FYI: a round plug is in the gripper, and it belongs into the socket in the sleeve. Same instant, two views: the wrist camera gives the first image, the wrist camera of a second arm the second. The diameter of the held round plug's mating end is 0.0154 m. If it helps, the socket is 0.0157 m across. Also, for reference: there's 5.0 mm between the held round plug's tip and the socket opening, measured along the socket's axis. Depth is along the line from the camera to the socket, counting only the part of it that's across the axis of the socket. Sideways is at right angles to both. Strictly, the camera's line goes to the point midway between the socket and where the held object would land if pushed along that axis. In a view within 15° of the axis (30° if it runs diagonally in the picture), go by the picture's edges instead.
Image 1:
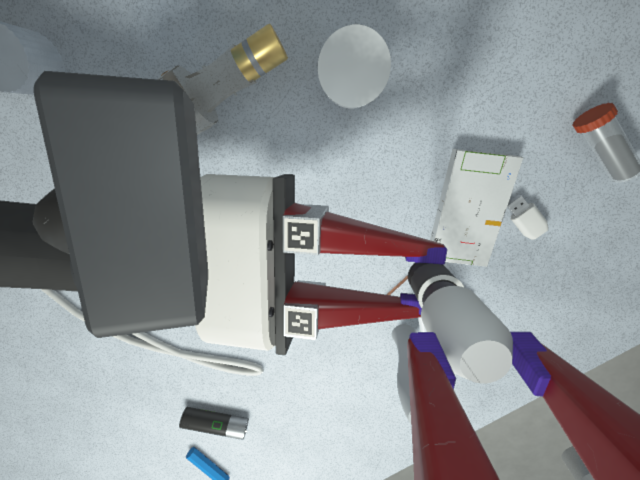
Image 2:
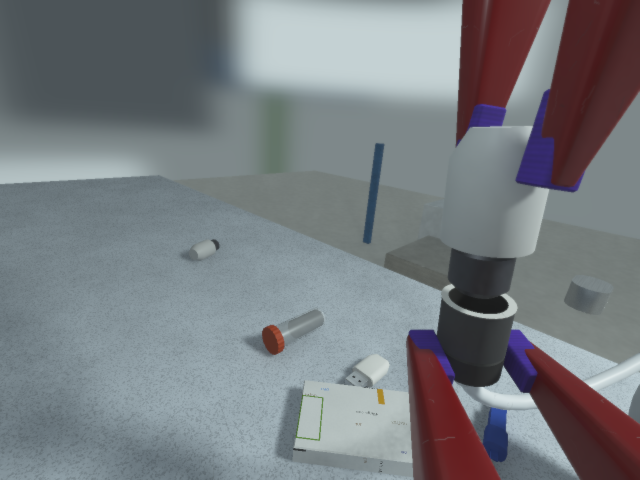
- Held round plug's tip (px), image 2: [476, 288]
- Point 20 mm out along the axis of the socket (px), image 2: [489, 233]
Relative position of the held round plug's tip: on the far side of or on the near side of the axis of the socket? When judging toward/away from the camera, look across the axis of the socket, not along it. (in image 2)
Near side
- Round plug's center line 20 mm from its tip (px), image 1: [457, 321]
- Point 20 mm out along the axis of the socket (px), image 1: [459, 320]
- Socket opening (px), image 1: [441, 296]
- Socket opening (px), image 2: [477, 298]
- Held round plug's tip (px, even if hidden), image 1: [439, 296]
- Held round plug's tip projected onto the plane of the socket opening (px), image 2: [473, 304]
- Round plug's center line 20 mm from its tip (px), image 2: [488, 219]
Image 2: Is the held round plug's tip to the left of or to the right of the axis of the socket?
Left
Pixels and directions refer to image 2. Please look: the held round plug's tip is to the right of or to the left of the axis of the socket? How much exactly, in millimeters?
Left, 0.7 mm
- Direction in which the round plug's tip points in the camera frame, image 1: [0.06, -0.27, 0.96]
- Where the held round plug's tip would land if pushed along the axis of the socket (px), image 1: [435, 290]
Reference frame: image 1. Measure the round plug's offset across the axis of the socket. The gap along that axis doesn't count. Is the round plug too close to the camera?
Yes.
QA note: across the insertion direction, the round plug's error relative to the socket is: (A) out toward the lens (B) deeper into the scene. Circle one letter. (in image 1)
A
